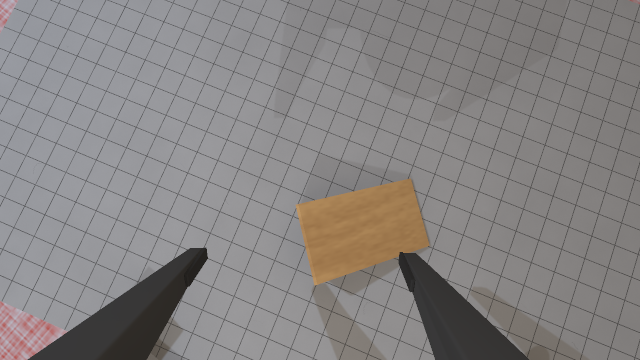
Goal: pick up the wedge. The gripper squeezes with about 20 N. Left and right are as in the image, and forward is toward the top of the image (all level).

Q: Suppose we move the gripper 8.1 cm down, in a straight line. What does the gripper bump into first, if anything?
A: The wedge
